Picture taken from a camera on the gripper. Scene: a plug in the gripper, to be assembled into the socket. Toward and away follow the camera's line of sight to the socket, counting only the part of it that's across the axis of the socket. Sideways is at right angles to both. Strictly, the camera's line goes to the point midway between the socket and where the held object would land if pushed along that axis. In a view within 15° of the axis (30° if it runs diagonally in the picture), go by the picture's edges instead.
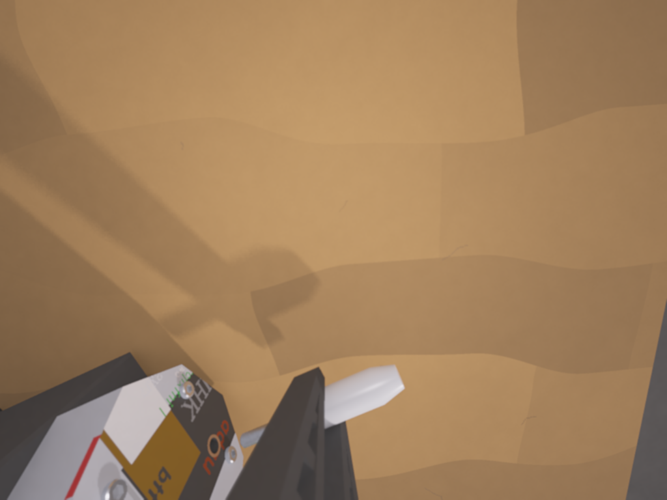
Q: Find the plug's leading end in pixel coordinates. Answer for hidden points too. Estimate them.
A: (242,441)
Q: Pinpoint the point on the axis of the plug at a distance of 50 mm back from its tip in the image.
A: (394,378)
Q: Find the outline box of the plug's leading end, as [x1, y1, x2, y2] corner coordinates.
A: [239, 436, 245, 446]
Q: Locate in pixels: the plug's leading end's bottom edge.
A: (243,446)
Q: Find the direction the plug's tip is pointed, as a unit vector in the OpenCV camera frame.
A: [-0.90, 0.42, 0.08]
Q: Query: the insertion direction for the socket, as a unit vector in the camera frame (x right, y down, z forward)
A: [-0.90, 0.42, 0.08]
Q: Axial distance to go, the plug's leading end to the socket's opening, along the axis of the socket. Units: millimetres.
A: 9.3 mm
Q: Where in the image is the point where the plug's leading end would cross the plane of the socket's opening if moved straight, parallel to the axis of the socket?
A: (215,452)
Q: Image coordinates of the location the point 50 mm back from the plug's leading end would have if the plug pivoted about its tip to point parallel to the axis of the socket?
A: (394,378)
